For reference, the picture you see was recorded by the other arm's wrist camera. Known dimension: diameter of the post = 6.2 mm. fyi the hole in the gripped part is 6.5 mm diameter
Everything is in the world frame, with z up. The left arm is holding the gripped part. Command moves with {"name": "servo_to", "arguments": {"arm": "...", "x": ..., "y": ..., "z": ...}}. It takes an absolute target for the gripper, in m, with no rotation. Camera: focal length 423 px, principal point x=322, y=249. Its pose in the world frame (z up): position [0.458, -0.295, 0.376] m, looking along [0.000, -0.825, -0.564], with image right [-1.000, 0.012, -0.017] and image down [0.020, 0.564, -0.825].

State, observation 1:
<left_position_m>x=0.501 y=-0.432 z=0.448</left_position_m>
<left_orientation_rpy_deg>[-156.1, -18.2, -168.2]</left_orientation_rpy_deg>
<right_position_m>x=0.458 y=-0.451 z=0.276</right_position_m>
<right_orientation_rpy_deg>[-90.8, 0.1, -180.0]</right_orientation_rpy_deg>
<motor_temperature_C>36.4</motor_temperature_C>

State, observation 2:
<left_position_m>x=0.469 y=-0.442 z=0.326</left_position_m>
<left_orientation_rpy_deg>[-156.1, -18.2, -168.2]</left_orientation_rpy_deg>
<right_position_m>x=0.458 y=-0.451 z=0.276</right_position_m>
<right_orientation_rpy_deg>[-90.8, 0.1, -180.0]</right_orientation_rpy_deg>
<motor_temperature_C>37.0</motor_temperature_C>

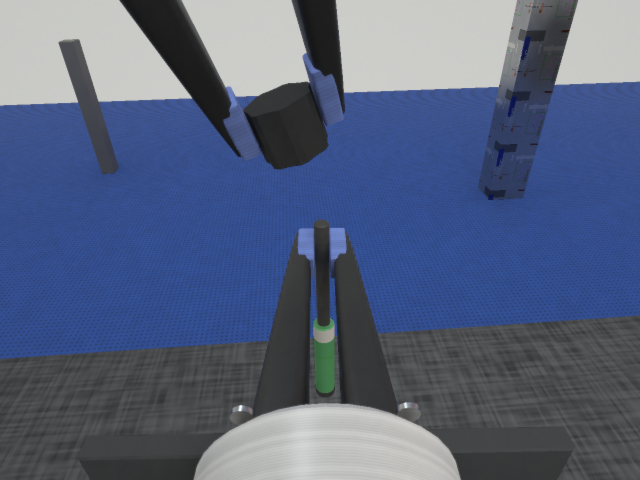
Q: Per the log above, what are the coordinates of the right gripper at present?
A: x=0.458 y=-0.451 z=0.276
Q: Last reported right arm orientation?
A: [-90.8, 0.1, -180.0]
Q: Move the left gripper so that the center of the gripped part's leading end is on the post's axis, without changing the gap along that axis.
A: {"name": "servo_to", "arguments": {"arm": "left", "x": 0.461, "y": -0.441, "z": 0.326}}
